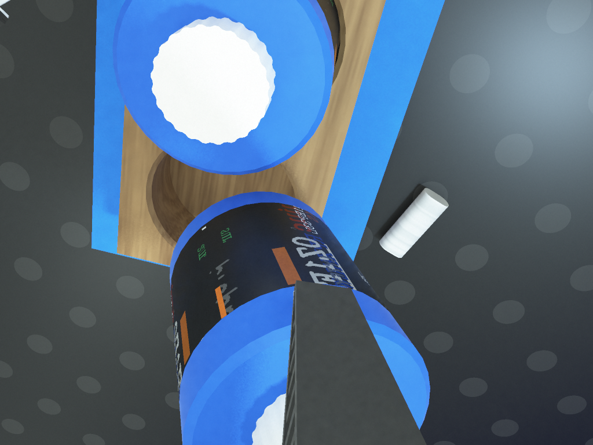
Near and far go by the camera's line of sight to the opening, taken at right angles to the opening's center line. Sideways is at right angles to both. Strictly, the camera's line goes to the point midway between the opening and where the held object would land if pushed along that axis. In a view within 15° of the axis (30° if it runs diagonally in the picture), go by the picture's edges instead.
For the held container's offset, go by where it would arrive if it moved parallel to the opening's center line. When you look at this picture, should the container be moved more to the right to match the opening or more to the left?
left
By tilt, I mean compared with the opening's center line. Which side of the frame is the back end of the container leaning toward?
Right
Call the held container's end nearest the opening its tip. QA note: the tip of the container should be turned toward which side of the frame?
Right
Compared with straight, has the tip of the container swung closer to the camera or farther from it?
farther
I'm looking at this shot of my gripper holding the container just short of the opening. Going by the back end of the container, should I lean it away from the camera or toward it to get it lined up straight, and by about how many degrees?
Away from the camera, 12°
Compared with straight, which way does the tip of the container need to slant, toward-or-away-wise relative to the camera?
Toward the camera
